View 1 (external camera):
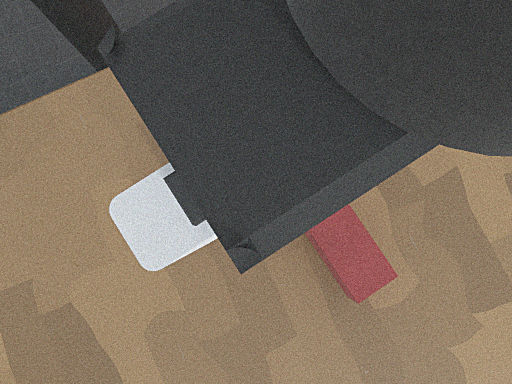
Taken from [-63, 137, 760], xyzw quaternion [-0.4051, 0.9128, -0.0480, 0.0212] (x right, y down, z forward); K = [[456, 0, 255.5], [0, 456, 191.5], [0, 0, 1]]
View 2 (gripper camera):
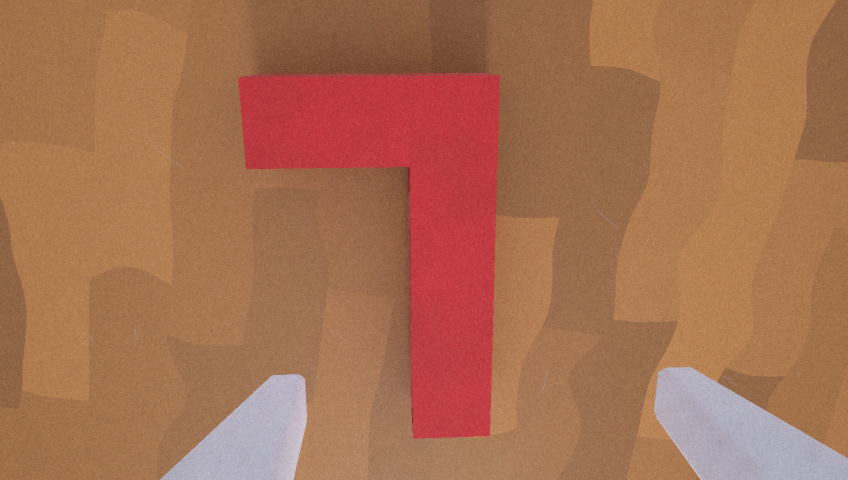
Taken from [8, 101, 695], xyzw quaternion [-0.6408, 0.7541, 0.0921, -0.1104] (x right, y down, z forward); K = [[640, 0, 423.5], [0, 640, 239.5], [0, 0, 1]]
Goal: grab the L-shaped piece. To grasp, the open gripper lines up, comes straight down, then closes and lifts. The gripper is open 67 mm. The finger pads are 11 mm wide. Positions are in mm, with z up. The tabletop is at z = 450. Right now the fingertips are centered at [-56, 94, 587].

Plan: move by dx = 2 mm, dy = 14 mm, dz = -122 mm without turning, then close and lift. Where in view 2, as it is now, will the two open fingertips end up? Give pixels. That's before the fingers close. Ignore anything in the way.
[310, 229] and [490, 227]

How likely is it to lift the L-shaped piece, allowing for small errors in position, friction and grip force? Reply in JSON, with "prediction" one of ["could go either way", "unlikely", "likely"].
{"prediction": "could go either way"}
